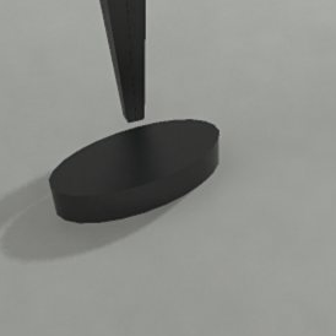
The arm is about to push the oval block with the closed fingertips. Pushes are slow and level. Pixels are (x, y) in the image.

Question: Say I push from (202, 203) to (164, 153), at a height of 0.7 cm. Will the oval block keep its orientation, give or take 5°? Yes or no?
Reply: No
